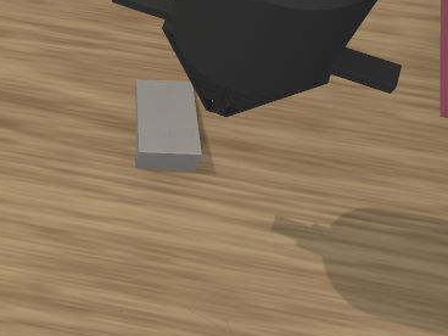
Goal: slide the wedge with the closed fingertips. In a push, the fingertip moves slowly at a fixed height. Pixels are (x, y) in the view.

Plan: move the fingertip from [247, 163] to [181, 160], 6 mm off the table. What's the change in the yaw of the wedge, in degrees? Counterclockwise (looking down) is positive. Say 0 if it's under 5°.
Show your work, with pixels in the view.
In the view, it goes mostly left.
The center of mass is at [166, 130].
The push's line passes below the center of mass.
Pushing left, below the center of mass, turns it clockwise.
Answer: -27
